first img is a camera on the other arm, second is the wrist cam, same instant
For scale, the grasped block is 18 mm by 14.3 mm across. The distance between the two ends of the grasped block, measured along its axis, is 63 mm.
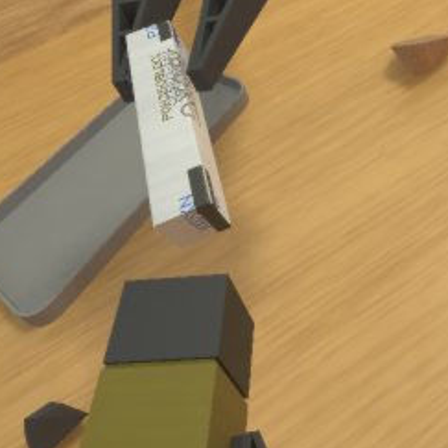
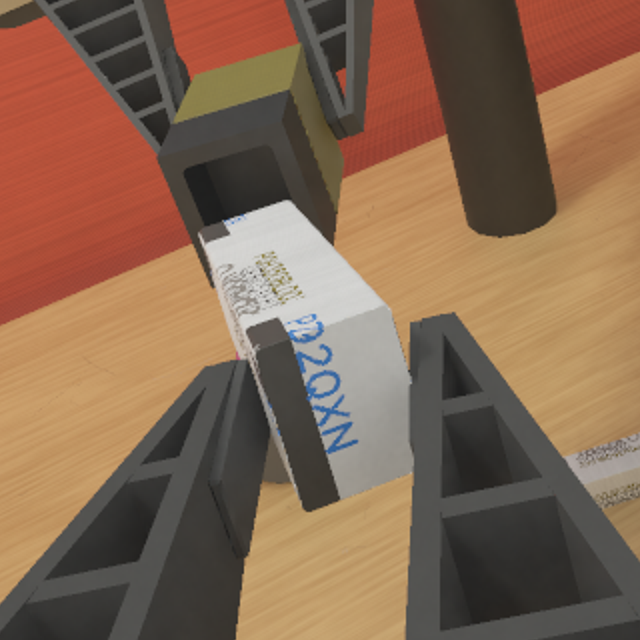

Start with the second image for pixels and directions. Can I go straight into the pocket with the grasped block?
Not yet. Tilt the grasped block's back end 10° left and 19° to the far side, pivoting on its tip. Turn it 3° counterclockwise, as seen from its back end. Shift the grasped block 5 mm left. Then slide it straight in.
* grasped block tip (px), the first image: (194, 226)
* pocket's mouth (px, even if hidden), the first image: (193, 303)
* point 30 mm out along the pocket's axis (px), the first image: (214, 180)
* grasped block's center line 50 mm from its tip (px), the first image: (164, 74)
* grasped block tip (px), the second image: (262, 271)
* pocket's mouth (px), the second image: (245, 207)
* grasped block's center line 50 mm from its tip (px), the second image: (323, 371)
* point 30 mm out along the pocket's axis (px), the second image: (219, 300)
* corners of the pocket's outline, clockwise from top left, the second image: (180, 169), (270, 143), (309, 244), (222, 268)
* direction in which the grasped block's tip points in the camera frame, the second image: [-0.26, -0.10, 0.96]
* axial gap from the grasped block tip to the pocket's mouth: 19 mm
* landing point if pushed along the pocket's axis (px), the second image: (275, 214)
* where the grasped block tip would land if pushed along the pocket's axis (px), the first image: (179, 309)
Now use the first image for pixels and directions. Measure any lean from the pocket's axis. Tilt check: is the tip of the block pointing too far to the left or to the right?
right
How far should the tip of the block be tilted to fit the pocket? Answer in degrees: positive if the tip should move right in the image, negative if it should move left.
-21°
